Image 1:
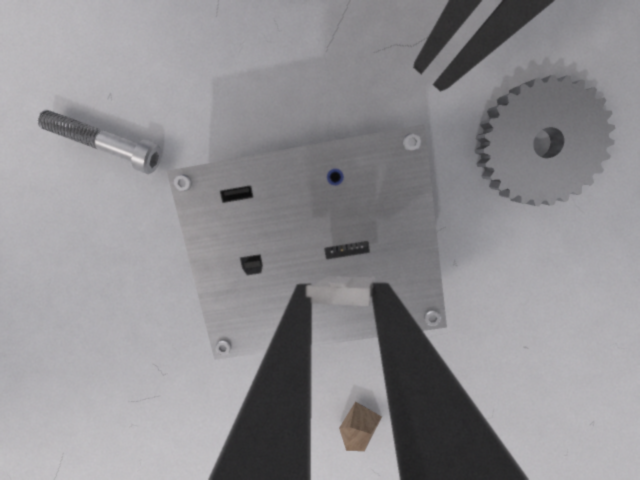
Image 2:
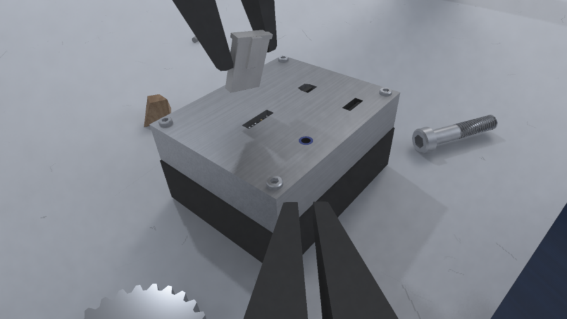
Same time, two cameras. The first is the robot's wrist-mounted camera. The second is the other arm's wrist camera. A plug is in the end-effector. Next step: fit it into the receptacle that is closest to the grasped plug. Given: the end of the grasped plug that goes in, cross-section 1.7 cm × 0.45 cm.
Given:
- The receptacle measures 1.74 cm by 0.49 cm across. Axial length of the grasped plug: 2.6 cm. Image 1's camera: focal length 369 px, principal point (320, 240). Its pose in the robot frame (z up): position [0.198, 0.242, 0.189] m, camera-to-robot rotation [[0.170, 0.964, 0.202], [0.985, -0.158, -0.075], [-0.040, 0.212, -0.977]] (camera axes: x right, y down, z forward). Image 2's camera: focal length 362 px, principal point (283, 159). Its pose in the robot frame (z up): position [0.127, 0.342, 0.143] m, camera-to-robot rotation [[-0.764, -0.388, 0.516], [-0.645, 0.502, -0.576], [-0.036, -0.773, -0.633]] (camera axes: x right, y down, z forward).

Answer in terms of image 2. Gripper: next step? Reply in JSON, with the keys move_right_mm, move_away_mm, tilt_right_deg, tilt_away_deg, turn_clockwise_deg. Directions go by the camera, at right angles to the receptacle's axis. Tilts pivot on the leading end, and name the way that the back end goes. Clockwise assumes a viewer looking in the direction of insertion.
{"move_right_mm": 5.7, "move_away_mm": -6.6, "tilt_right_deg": -15, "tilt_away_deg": 2, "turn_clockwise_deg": -8}
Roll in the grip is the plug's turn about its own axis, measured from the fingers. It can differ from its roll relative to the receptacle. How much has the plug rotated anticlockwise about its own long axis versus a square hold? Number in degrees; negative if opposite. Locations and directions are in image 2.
-1
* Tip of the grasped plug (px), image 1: (351, 282)
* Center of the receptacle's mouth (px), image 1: (347, 250)
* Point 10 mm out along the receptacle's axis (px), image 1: (347, 256)
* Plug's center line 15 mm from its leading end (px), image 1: (343, 289)
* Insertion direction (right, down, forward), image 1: [0.04, -0.21, 0.98]
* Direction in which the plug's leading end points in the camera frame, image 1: [0.24, -0.03, 0.97]
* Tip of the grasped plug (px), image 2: (242, 87)
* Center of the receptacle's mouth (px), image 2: (258, 118)
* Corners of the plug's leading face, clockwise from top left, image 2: (224, 88), (254, 82), (259, 87), (230, 93)
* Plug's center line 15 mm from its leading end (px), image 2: (248, 57)
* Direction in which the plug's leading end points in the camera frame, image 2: [-0.23, 0.75, 0.62]
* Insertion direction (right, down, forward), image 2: [0.04, 0.77, 0.63]
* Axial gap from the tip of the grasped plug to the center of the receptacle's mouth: 13.5 mm
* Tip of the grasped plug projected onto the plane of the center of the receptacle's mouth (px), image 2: (245, 112)
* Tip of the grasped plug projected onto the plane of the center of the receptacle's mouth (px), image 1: (349, 271)
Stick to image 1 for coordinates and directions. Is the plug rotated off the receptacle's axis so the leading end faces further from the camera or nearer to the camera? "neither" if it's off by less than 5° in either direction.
Further
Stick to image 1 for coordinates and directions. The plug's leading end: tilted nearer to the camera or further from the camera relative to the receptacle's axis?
Further
